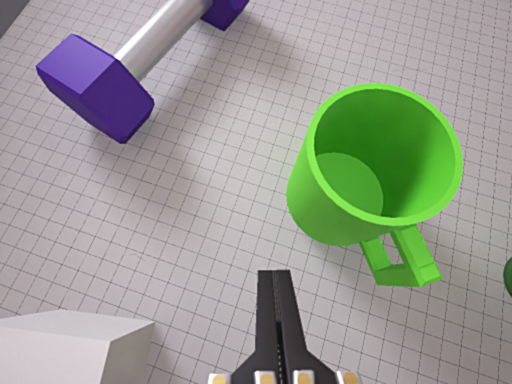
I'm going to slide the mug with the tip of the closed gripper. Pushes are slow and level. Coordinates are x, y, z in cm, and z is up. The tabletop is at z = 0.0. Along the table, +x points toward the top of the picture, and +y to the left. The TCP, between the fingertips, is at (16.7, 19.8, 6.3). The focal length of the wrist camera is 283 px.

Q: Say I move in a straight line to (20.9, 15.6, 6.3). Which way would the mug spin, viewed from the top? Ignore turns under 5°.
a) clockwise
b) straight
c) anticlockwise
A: b
